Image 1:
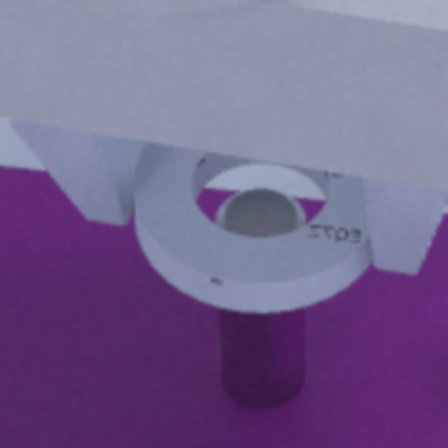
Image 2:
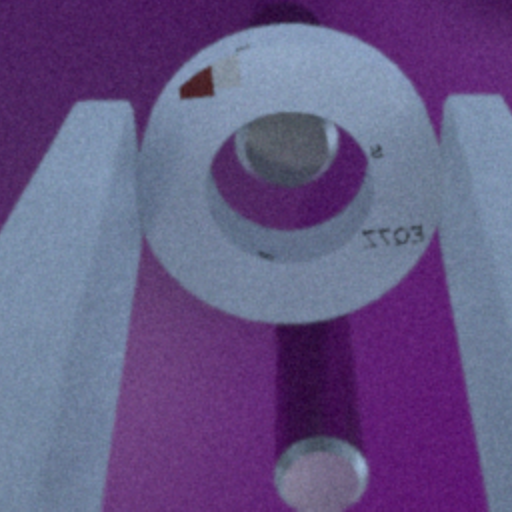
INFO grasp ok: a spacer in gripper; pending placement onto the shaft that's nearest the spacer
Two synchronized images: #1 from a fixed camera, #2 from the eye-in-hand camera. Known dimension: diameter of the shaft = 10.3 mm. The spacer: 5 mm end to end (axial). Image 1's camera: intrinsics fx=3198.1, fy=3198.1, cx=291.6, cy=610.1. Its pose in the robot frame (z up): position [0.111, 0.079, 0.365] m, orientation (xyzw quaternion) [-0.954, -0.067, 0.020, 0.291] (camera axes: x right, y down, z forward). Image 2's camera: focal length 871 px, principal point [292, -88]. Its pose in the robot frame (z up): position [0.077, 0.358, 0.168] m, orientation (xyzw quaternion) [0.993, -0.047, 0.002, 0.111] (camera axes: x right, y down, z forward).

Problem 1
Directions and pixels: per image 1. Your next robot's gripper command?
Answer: It's lined up and straight, so guide it straight on.
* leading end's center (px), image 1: [260, 215]
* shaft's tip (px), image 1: [260, 216]
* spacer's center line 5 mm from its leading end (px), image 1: [260, 186]
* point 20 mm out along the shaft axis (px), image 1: [259, 94]
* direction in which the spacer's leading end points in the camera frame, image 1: [-0.01, 0.55, 0.83]
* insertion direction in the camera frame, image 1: [0.00, 0.56, 0.83]
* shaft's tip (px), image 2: [286, 146]
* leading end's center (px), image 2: [289, 160]
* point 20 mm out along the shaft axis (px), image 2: [288, 272]
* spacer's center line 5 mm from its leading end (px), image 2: [290, 187]
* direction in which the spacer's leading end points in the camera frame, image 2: [-0.02, -0.22, 0.97]
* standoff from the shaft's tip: 1.2 mm
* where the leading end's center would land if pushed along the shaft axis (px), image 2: [289, 154]
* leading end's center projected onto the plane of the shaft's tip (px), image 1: [261, 222]
